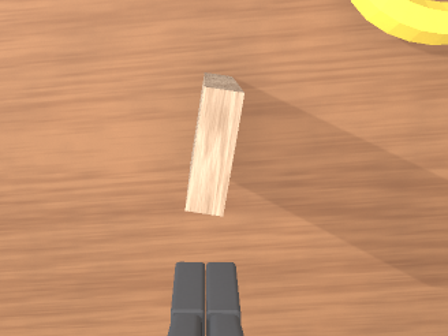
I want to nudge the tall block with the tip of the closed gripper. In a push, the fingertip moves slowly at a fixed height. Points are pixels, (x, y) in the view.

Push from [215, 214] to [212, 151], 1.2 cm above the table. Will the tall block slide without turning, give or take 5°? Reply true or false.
true
